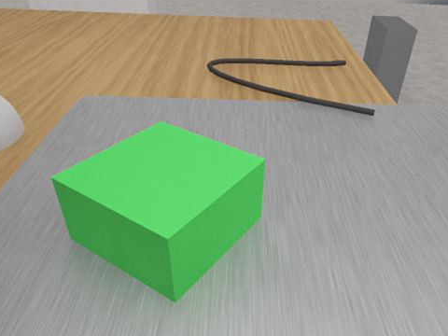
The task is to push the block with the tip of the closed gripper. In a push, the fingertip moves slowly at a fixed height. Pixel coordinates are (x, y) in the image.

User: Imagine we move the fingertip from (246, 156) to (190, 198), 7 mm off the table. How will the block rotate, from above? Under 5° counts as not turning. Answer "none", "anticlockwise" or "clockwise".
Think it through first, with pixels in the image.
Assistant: In the image, it goes mostly left.
The center of mass is at (167, 199). Projected to the push's height, it's at (169, 215).
The push's line passes through the center of mass.
Pushing left, through the center of mass, slides it with almost no turn.
Answer: none
